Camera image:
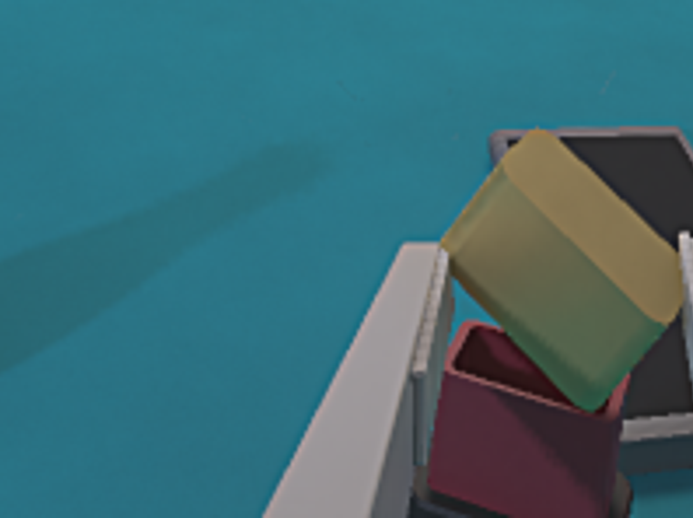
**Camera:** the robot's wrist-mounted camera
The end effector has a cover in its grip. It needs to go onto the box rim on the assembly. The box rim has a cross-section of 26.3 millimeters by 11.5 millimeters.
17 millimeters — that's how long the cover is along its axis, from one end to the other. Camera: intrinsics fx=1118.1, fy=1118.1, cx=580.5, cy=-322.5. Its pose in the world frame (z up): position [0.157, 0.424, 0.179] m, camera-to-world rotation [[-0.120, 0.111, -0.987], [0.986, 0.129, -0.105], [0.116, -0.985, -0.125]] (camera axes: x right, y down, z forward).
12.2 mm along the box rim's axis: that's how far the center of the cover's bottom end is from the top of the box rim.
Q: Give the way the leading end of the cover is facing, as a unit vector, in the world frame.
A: [-0.07, -0.46, -0.89]
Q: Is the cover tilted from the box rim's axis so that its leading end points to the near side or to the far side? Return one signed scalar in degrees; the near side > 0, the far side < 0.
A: -7
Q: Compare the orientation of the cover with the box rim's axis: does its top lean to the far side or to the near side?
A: Near side
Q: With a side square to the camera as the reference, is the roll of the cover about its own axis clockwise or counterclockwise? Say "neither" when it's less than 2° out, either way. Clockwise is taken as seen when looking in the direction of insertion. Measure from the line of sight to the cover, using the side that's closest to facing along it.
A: neither
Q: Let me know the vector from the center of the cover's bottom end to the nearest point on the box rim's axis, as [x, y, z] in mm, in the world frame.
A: [-3.7, 1.6, 0.0]
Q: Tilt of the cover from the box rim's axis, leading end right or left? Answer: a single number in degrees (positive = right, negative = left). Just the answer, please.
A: -27
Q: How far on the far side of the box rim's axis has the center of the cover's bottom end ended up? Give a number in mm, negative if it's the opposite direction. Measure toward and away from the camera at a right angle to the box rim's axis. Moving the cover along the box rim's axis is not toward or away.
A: -3.6
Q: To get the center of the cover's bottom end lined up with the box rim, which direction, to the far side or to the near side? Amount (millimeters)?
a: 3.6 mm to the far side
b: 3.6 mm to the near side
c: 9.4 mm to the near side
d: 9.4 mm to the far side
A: a
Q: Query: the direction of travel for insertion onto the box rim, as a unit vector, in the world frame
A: [0.00, 0.00, -1.00]
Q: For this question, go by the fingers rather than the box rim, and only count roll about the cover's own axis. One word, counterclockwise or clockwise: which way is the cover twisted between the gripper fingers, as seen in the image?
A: clockwise
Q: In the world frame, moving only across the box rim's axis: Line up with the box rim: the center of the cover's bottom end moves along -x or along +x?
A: -x
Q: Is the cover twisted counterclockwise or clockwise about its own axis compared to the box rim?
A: Clockwise
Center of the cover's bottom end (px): [529, 305]
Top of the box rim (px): [535, 368]
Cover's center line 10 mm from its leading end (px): [568, 256]
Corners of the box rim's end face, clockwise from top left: [465, 316], [632, 367], [614, 424], [436, 368]
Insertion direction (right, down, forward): [-0.12, 0.99, 0.12]
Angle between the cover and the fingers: 77°
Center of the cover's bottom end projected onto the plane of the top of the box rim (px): [520, 384]
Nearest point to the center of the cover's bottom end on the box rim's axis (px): [545, 290]
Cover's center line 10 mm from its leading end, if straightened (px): [537, 240]
